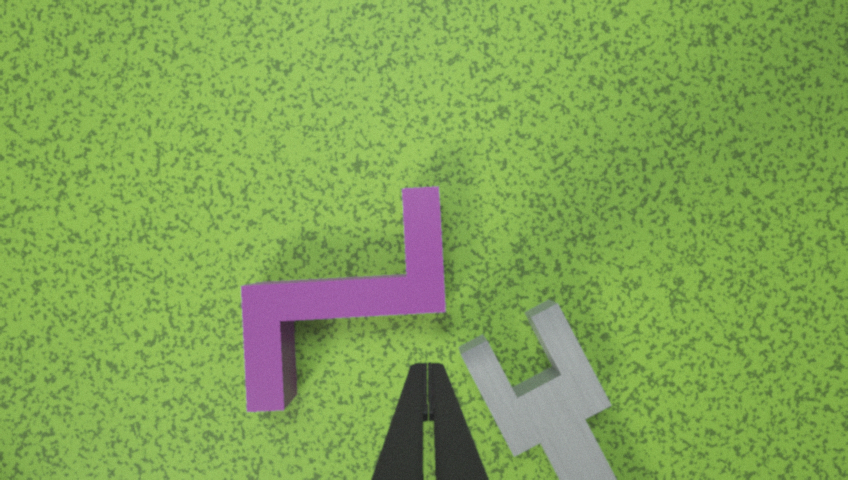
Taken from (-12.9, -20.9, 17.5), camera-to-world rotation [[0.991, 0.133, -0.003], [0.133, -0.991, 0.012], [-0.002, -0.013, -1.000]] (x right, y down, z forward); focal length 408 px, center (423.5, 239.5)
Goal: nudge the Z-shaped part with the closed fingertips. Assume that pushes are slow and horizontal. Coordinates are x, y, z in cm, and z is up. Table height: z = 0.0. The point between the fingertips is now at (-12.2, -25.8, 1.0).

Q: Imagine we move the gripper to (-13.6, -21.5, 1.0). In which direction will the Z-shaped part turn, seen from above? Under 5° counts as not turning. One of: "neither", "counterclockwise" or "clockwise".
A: counterclockwise

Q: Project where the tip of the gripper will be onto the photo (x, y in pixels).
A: (407, 256)

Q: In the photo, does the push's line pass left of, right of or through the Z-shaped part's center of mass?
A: Right of it

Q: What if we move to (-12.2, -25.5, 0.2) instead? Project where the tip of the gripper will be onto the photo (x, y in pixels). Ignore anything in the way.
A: (427, 355)
